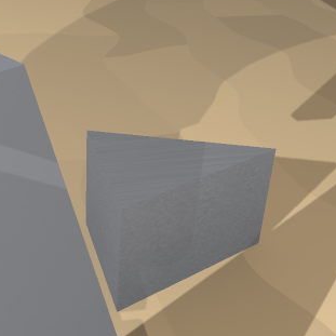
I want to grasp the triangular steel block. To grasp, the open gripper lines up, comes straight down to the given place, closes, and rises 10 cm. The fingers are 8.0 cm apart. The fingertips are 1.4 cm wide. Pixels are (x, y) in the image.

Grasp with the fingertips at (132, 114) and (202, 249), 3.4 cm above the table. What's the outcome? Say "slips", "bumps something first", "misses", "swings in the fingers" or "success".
success
